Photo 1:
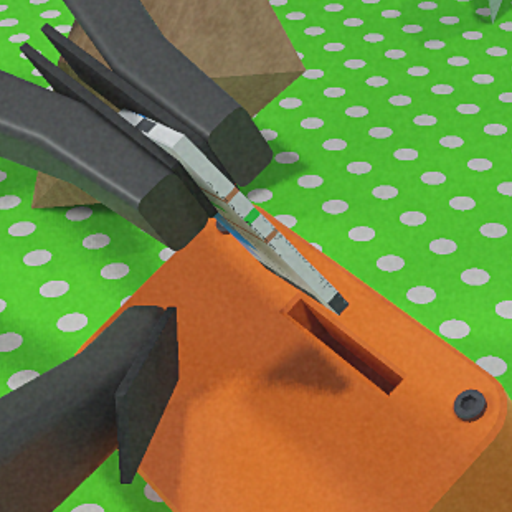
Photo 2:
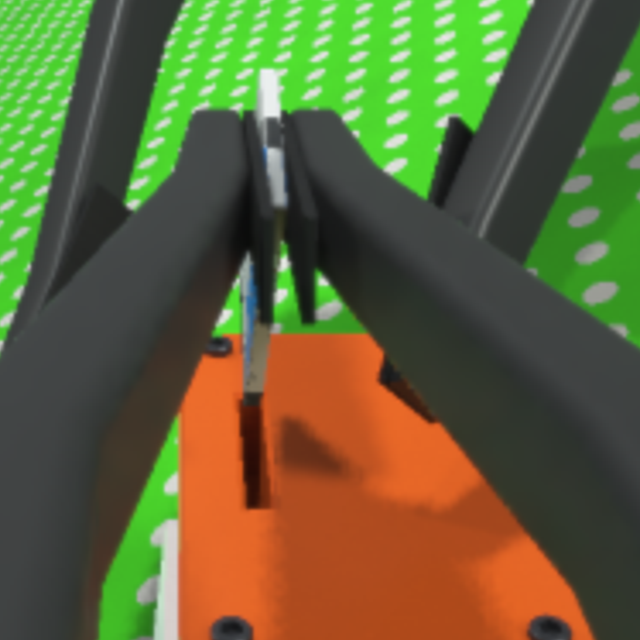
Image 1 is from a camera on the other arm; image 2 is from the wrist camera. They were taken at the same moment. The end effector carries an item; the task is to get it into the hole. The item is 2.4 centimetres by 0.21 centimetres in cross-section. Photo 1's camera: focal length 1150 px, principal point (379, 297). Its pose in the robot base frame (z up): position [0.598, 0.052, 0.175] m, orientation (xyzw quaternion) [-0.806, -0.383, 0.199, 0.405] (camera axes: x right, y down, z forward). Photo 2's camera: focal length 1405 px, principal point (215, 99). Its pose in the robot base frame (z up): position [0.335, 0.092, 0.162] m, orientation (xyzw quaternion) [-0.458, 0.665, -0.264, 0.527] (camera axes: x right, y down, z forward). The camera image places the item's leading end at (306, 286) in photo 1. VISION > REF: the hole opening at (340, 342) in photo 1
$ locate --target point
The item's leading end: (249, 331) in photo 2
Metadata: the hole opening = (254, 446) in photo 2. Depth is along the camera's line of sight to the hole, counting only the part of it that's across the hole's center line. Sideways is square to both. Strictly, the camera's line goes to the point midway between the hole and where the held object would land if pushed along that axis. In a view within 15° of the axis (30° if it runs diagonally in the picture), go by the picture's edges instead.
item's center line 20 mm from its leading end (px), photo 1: (210, 190)
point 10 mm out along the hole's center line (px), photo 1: (312, 307)
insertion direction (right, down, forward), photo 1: [0.38, 0.53, 0.76]
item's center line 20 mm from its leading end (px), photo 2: (263, 212)
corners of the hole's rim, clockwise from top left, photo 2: (237, 394), (261, 394), (273, 506), (245, 506)
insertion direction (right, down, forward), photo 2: [-0.02, 0.94, 0.33]
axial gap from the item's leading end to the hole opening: 15.7 mm
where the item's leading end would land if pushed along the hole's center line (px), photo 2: (246, 439)
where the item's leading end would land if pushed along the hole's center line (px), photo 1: (351, 343)
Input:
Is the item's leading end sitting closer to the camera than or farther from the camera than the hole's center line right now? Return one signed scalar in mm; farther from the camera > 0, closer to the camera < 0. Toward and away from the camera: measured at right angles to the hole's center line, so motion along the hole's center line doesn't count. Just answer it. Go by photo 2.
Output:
1.6
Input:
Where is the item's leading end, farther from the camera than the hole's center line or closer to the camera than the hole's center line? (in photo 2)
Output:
farther
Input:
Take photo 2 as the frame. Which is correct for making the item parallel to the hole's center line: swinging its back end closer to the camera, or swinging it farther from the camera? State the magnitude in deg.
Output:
19° farther
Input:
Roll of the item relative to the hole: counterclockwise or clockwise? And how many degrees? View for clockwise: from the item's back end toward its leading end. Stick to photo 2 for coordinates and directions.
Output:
0°
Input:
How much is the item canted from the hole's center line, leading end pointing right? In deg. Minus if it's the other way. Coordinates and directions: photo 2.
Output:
-4
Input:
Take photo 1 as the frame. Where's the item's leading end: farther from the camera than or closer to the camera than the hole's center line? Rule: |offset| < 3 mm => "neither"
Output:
neither
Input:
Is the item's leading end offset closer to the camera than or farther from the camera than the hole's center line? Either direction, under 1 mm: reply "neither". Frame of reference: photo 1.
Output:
closer
